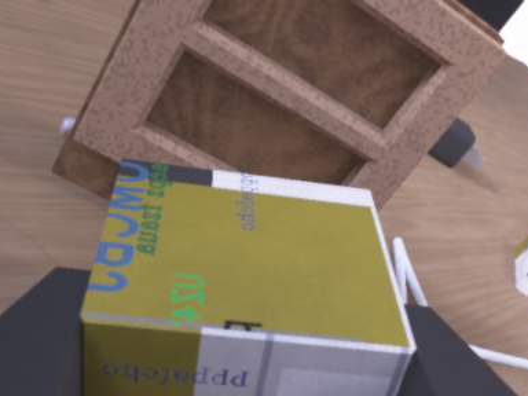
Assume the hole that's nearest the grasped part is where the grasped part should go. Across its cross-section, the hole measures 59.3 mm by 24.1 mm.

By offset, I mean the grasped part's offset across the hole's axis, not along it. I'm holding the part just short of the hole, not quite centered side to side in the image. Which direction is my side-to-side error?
Leftward.

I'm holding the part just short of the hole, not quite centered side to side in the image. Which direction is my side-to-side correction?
Rightward.

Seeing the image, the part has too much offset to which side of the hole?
The left

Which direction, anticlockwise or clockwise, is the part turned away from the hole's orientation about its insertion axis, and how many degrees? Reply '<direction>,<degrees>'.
anticlockwise,23.5

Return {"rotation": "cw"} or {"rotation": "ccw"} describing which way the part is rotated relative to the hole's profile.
{"rotation": "ccw"}

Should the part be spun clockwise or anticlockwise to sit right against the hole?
clockwise

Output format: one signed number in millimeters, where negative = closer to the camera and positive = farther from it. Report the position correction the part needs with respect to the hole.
3.7

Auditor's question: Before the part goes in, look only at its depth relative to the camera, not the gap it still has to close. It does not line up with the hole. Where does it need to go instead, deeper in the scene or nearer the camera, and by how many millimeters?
Deeper in the scene, 3.7 mm
